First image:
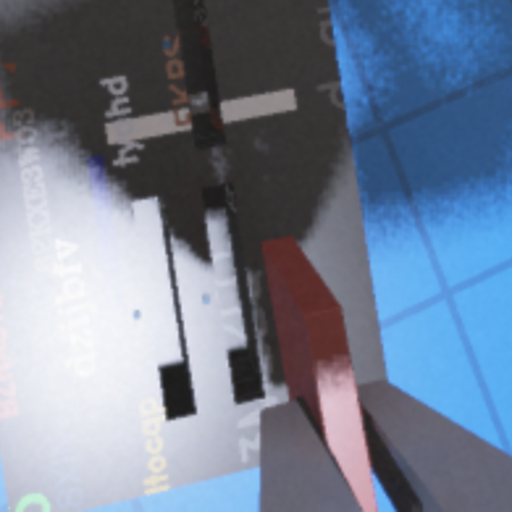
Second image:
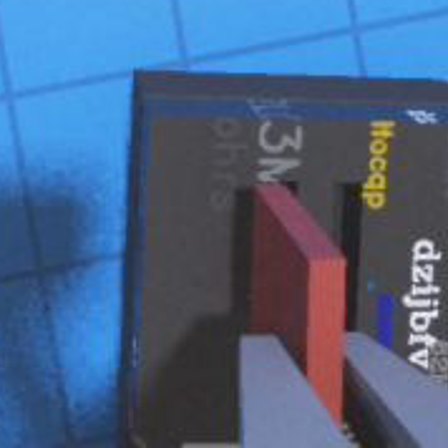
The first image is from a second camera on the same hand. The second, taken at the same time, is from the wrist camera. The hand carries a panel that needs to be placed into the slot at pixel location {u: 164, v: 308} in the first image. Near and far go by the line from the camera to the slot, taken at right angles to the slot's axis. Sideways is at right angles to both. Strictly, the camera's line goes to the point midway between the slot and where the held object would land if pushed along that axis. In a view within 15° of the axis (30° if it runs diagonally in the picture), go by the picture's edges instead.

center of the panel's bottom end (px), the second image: (266, 297)
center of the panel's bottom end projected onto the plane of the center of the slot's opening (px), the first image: (270, 315)

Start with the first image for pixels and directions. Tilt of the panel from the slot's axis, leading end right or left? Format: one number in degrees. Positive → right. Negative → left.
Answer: 3

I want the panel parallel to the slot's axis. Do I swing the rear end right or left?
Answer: right
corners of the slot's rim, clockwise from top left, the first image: (132, 202), (164, 195), (197, 414), (165, 421)
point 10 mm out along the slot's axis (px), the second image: (356, 305)

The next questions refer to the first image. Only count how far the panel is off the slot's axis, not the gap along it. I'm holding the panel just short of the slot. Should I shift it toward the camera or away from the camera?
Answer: I should shift it toward the camera.

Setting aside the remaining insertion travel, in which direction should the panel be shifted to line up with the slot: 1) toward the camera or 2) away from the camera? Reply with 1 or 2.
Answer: 1
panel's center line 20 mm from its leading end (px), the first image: (322, 403)

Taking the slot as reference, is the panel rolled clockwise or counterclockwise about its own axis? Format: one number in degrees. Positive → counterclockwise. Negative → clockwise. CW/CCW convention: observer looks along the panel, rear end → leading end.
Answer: 1

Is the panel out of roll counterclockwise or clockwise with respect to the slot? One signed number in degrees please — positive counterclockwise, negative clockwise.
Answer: 1
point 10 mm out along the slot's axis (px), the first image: (172, 326)
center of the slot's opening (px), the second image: (343, 284)
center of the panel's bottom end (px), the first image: (297, 354)
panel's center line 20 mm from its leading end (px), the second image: (294, 346)
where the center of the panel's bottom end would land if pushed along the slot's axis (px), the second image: (247, 255)
